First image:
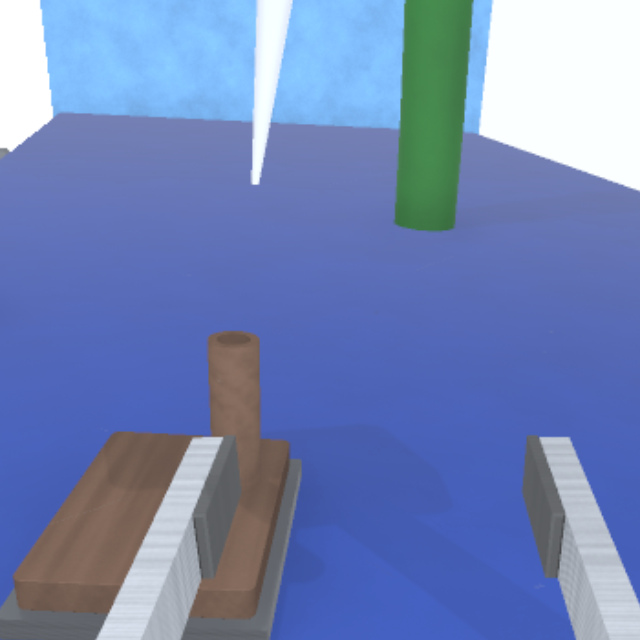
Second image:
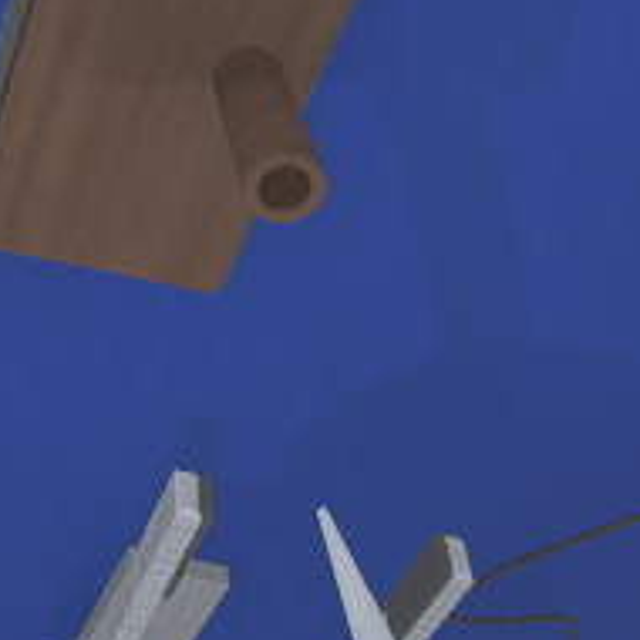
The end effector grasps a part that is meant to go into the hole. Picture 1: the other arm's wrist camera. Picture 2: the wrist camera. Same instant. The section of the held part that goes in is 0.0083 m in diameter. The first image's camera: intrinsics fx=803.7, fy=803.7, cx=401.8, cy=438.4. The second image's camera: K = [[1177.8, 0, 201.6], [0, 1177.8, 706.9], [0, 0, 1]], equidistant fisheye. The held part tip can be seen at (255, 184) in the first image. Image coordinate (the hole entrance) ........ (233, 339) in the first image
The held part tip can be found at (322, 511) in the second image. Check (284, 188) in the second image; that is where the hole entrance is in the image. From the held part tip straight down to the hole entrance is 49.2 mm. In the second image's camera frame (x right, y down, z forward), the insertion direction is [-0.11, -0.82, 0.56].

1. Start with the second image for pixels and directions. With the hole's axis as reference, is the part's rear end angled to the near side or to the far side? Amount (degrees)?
2° to the far side

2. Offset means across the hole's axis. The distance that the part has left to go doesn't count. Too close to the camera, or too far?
Too far.

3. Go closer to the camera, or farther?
Closer.
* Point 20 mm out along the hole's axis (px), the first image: (231, 271)
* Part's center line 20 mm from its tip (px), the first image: (264, 91)
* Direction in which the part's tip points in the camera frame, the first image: [-0.18, 0.90, 0.40]
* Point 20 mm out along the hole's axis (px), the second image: (304, 248)
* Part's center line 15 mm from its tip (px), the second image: (348, 577)
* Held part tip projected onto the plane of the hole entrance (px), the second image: (278, 332)
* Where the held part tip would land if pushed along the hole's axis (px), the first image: (257, 382)
